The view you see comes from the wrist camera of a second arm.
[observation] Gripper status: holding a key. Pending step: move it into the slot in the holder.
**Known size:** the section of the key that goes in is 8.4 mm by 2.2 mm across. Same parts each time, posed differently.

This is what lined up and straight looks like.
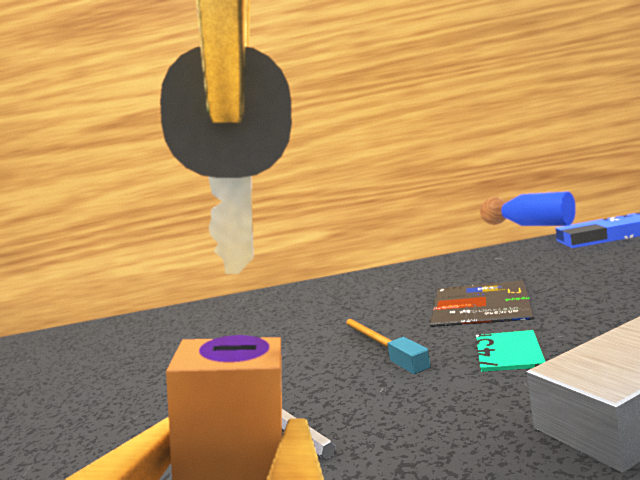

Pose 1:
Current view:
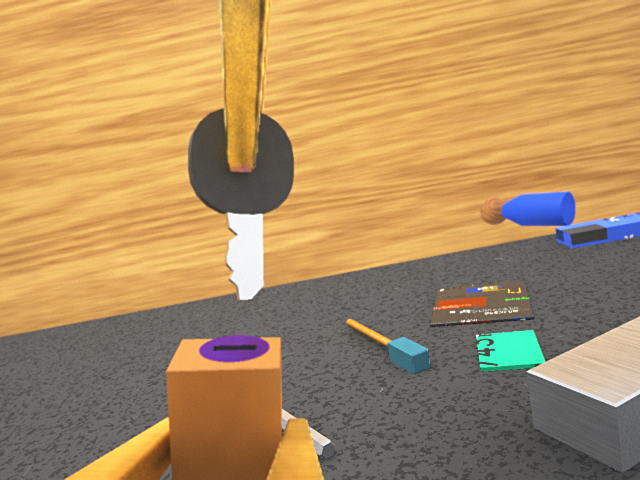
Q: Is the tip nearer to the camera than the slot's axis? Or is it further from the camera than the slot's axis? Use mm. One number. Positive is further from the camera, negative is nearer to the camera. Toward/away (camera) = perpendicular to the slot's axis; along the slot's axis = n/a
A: 10.6
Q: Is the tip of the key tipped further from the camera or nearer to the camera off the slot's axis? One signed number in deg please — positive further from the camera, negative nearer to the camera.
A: -16
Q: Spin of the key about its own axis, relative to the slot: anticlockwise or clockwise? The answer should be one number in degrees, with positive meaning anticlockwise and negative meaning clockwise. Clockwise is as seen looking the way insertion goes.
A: 22
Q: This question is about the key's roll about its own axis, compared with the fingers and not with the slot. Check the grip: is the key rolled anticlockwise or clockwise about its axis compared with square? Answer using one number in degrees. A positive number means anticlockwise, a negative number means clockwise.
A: 23

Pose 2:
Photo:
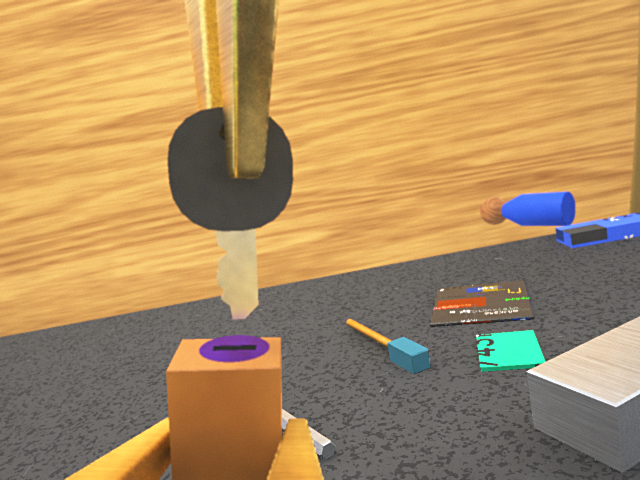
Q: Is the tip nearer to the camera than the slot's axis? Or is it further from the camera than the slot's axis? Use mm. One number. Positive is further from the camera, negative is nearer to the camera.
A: 4.1
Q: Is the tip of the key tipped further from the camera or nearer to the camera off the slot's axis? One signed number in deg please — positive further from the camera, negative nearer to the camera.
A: 2
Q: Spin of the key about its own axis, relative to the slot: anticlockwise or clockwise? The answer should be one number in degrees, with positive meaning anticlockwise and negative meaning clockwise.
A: 4
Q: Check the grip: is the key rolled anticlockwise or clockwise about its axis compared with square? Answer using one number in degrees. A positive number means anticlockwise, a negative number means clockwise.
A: -25

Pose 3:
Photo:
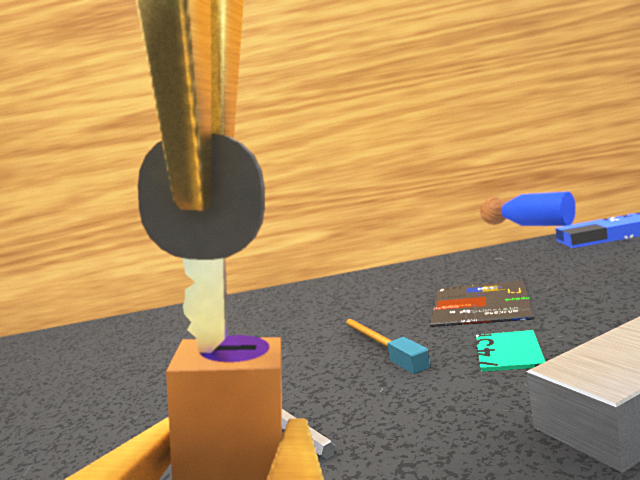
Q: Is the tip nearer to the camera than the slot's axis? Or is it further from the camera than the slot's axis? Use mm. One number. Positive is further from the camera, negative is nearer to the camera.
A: -0.8
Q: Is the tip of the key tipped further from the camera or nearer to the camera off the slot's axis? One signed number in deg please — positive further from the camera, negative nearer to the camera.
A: -2
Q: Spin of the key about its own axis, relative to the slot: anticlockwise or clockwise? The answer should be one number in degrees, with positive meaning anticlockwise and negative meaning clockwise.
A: -10
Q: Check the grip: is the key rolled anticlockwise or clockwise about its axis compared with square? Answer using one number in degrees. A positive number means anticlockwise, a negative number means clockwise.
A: 8

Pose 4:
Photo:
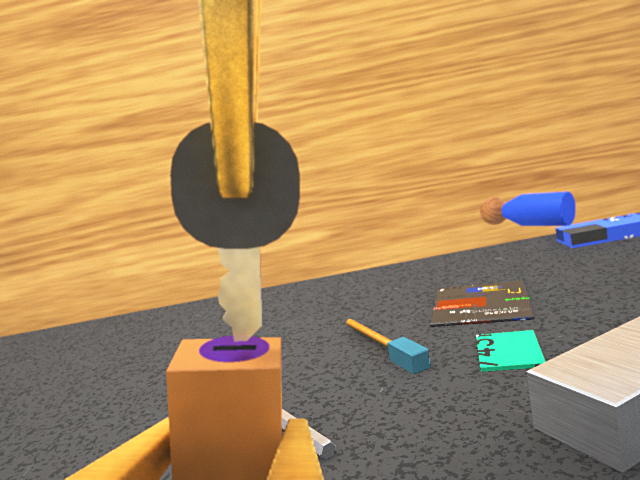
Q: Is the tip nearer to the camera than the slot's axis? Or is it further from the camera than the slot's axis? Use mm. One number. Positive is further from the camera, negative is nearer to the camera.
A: -1.6
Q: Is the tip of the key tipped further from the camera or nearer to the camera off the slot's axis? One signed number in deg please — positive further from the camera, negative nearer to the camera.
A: 0
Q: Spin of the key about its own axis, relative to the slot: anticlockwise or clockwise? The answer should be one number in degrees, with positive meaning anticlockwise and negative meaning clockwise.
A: 0
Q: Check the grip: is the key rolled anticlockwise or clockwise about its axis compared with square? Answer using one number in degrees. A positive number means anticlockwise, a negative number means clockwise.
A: 0

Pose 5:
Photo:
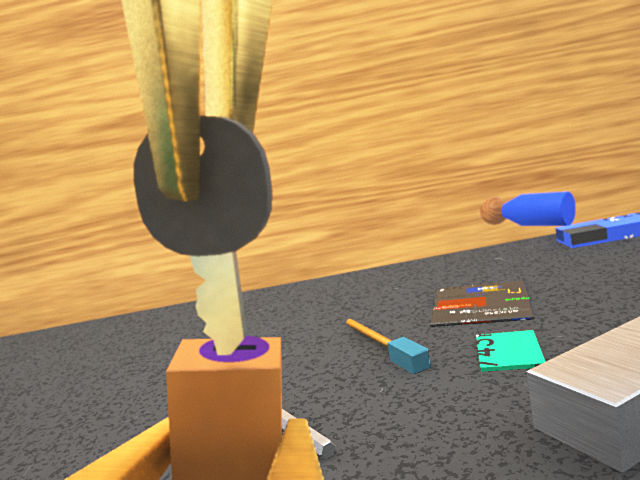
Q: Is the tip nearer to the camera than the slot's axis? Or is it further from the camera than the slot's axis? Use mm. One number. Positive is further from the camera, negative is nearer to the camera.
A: -9.3
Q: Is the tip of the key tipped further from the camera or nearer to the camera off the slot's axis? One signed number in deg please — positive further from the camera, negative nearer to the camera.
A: -1
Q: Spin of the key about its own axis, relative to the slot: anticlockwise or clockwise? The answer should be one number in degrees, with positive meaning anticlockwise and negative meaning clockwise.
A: -14
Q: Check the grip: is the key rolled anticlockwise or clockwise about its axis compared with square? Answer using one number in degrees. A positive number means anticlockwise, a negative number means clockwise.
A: 27

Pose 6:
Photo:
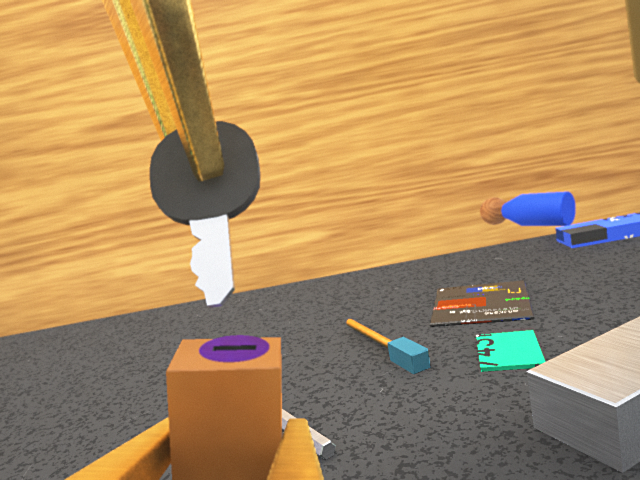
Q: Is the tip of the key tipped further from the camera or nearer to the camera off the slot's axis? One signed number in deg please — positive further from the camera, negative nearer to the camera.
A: -33
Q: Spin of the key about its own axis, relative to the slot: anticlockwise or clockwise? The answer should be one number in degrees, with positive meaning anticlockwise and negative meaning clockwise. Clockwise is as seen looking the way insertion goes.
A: -6
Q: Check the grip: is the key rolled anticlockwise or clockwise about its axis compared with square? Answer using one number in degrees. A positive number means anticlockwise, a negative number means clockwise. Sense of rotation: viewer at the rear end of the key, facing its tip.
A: -32

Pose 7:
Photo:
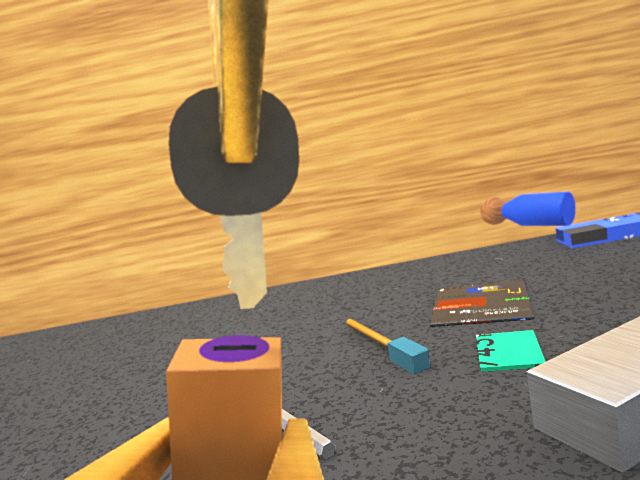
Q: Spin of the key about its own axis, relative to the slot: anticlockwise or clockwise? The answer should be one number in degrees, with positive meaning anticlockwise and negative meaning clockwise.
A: 3
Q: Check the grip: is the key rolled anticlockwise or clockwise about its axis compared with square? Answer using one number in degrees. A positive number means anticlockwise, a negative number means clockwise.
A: -8
